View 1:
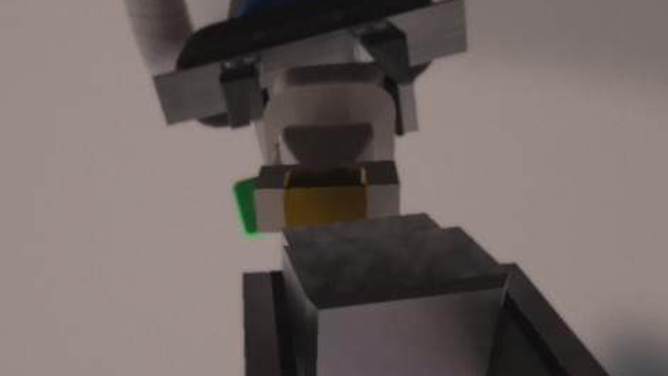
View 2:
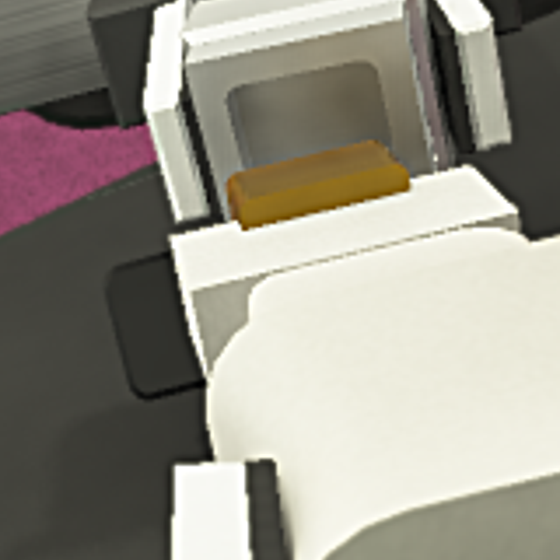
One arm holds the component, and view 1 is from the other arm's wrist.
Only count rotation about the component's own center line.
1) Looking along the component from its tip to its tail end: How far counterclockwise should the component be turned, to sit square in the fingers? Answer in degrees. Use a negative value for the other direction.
8
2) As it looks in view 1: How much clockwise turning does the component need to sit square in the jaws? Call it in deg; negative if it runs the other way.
-8
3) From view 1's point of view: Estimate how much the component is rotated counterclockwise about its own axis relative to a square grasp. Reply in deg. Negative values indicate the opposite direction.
-8
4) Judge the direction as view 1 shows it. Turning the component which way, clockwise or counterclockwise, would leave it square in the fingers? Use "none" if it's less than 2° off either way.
Counterclockwise
